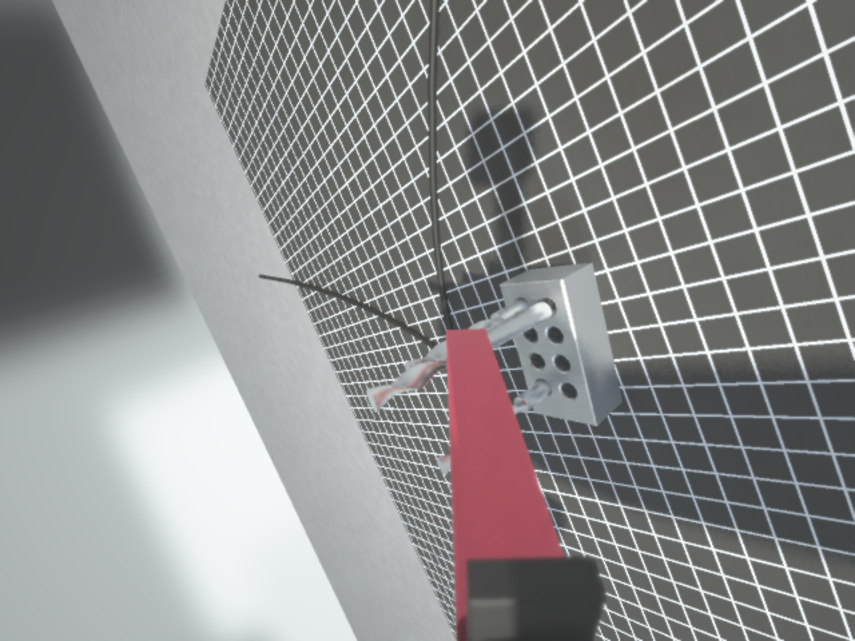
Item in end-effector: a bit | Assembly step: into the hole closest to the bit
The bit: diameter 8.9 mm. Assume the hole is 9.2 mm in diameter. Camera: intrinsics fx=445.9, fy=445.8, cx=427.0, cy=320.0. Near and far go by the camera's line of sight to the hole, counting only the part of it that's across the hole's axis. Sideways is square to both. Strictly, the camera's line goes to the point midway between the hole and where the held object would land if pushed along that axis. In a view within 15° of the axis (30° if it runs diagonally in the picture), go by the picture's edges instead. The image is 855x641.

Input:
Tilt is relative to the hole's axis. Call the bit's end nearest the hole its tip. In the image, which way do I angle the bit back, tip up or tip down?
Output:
Tip up
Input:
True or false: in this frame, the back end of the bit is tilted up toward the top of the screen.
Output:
True
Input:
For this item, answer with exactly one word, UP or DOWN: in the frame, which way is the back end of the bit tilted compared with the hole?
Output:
UP
